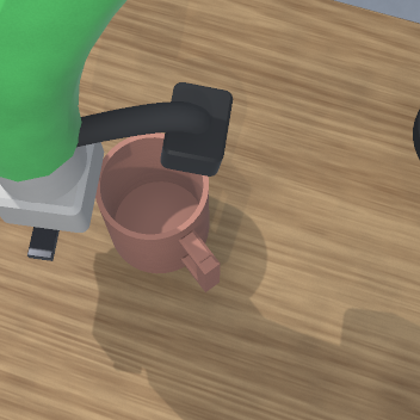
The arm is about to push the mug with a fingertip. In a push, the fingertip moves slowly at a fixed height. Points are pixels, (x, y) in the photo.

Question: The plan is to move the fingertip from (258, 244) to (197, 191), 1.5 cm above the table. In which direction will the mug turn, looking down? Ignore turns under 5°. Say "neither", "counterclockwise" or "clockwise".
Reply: counterclockwise
